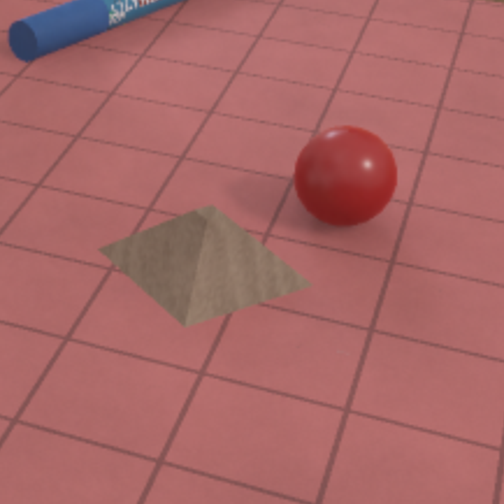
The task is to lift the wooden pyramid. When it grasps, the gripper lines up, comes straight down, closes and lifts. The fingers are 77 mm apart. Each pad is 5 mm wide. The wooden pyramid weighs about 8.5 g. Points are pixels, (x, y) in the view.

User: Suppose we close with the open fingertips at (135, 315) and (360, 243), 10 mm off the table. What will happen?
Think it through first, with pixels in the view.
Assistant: Way in: clear.
Between the pads: nothing. They close 7 mm short of it.
Answer: The fingers miss it, and close on air.
